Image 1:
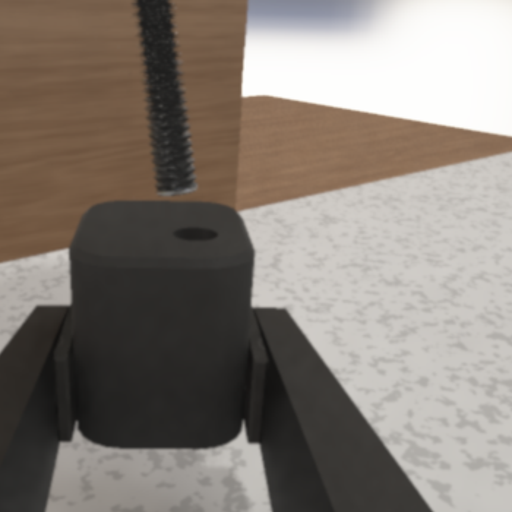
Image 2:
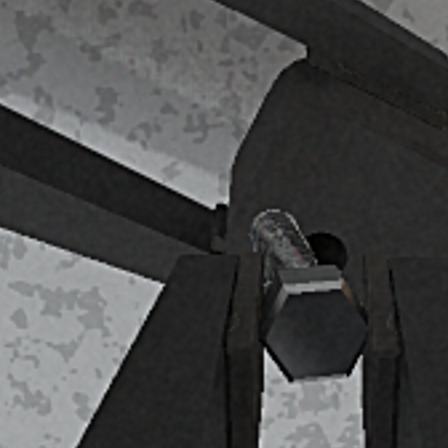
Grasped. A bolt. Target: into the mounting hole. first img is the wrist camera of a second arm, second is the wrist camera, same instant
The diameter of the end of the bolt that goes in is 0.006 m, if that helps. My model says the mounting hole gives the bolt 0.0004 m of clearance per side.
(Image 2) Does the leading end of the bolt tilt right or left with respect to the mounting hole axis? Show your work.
Leading end at (274, 232)
30 mm back along its center line: (304, 304)
If it were straight, that would be at (277, 338)
The difference has a component of 30.2 px right
At about 10.35 px/mm, that's 30.2 / 10.35 = 2.9 mm
Its tail end leans asin(2.9 / 30) = 6° that way, so its leading end points left
So: left
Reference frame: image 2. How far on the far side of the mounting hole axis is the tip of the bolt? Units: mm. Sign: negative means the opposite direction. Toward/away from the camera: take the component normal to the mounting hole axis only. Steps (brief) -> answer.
Image 2: leading end at (274, 232), mounting hole at (320, 257)
Image 1: leading end at (176, 191), mounting hole at (195, 234)
Let g be the gap along the axis, d the offset away from image 2's camera, and s the offset to the right in image 2
s ≈ -5.5 mm
In image 2 it looks -3.6 mm out along the axis: 0.37 g + 0.93 d + 0.04 s = -3.6
In image 1 it looks 5.7 mm out along the axis: 0.96 g + 0.17 d + 0.24 s = 5.7
Solving: g = 8.6 mm, d = -7.0 mm
So: -7.0
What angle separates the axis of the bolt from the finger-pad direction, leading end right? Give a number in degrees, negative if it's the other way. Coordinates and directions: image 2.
-8
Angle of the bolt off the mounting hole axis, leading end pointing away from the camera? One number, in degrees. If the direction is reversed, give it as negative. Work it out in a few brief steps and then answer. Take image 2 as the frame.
If it were straight, the bolt would be seen about 20° from end-on
It's seen about 15° from end-on
Its tail end leans 20 - 15 = 5° toward the camera, so its leading end points away from the camera
So: 5
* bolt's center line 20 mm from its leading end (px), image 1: (157, 32)
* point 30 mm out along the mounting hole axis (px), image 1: (202, 18)
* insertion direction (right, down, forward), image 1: [-0.02, 0.91, 0.42]
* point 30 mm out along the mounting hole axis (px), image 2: (333, 359)
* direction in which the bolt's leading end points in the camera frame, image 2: [-0.15, -0.27, 0.95]
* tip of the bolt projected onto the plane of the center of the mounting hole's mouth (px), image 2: (273, 209)
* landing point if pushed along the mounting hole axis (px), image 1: (175, 251)
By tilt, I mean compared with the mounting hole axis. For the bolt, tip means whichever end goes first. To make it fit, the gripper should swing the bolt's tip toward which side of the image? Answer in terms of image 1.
Left
